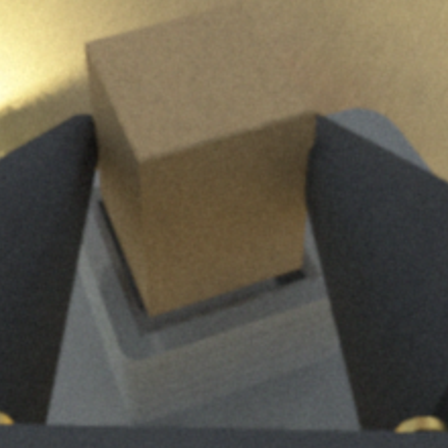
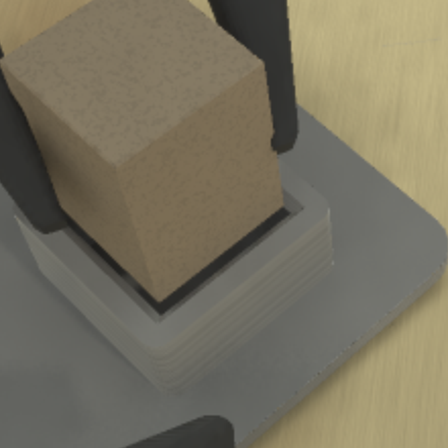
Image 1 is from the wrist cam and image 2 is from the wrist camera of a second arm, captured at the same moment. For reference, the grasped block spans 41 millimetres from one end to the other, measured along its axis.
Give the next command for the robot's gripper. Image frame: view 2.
It's lined up and straight, so guide it straight in.
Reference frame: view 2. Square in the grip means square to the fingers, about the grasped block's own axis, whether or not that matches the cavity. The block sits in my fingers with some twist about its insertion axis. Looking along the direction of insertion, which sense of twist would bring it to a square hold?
Clockwise
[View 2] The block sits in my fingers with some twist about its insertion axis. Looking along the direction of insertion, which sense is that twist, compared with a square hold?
Counterclockwise
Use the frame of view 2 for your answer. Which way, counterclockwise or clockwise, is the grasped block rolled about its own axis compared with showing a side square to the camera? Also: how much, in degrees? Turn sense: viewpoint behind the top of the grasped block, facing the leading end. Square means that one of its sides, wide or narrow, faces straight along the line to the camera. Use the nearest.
27° counterclockwise
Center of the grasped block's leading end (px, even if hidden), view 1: (196, 230)
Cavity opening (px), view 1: (196, 231)
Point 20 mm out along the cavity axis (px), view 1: (195, 161)
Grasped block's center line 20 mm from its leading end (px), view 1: (195, 160)
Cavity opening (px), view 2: (171, 206)
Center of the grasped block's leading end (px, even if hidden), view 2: (171, 206)
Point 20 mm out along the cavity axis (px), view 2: (154, 142)
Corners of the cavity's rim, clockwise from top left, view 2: (52, 206), (183, 113), (290, 207), (159, 310)
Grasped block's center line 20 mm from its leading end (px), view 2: (153, 141)
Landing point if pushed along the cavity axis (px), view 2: (171, 206)
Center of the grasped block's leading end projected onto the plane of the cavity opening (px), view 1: (196, 231)
